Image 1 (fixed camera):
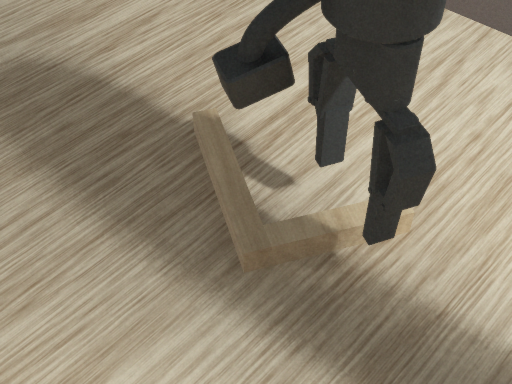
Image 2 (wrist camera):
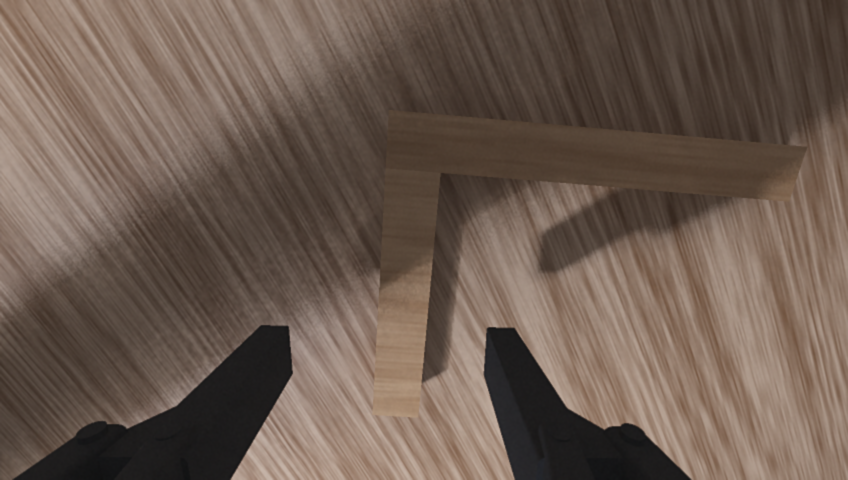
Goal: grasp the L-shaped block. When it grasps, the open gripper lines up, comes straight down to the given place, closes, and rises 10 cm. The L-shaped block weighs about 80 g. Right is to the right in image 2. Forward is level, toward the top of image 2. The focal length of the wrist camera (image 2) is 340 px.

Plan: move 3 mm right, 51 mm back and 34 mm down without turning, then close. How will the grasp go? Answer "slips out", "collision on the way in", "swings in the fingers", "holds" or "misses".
holds
